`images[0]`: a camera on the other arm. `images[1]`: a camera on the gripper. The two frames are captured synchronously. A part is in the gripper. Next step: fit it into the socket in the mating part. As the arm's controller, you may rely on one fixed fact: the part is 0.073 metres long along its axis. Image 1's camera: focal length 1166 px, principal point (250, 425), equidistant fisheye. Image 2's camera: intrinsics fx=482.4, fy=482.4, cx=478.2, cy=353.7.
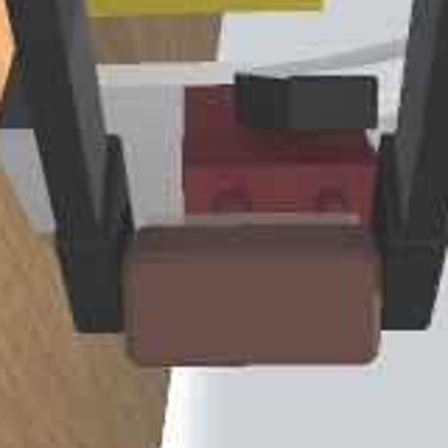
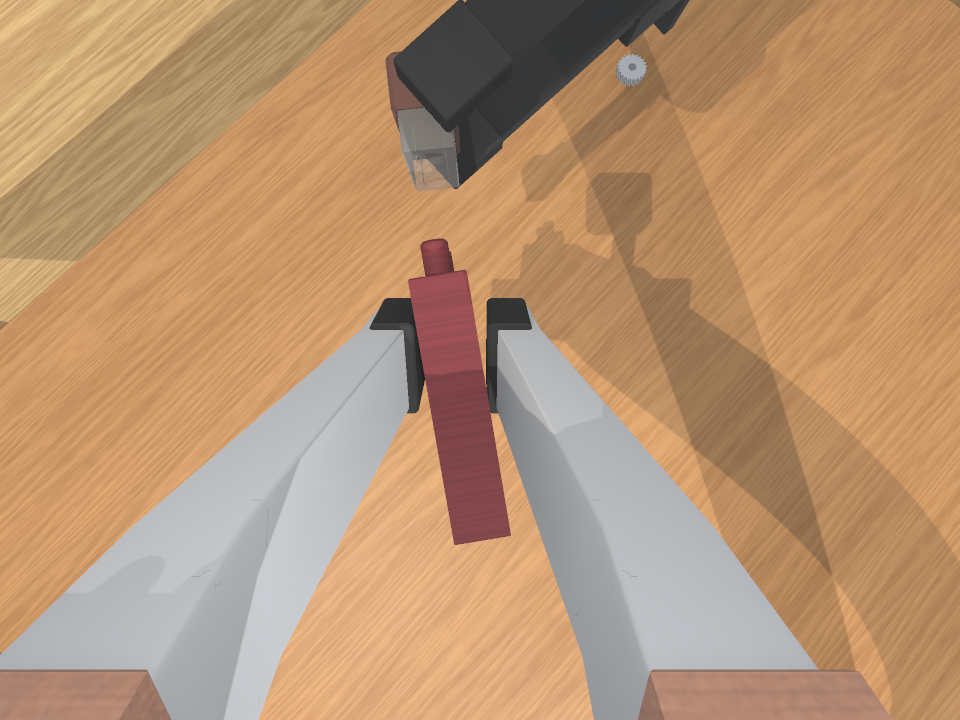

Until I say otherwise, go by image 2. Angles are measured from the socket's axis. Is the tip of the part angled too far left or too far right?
Too far left
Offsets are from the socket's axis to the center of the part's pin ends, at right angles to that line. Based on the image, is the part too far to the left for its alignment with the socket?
Yes
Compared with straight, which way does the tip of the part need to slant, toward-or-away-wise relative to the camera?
Away from the camera
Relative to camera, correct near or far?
Far
